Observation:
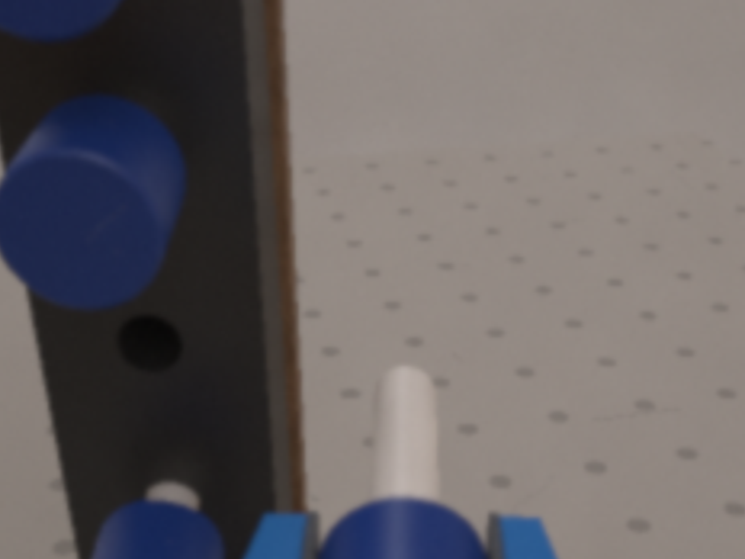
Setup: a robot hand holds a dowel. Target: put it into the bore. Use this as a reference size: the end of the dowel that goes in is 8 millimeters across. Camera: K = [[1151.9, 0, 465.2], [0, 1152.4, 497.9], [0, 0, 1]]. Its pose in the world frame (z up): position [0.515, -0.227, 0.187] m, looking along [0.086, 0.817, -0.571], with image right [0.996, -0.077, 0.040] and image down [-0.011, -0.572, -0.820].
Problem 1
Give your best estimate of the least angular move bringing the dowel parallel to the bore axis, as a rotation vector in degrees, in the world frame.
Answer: [0, 0, 2]

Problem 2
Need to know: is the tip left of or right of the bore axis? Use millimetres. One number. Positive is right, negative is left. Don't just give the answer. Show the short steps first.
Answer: Tip at (405, 391), bore at (149, 343)
Gap along the axis ≈ 15.3 mm
Pushed straight in, it lands at (401, 339)
Its miss has a component of 249.3 px right
Scale that way ≈ 7.07 px/mm
Offset = 249.3 / 7.07 = 35.3 mm
So: 35.3

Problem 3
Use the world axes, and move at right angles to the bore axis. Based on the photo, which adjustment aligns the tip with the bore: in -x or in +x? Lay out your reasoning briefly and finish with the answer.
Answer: Move right ≈ -35.3 mm, along [0.99, 0.00, -0.16]
Move away from the camera ≈ 6.5 mm, along [-0.16, 0.00, -0.99]
x: -35.3 × 0.99 + 6.5 × -0.16 = -36.0 mm
So: -x

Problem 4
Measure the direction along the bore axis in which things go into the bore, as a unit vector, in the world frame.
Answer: [0.00, 1.00, 0.00]

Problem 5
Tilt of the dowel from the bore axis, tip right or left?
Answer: right

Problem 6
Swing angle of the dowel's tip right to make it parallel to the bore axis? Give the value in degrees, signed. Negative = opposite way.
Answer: -2
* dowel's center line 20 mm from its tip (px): (404, 474)
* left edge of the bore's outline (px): (116, 338)
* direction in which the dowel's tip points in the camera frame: [-0.04, -0.57, 0.82]
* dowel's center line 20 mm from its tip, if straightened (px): (410, 474)
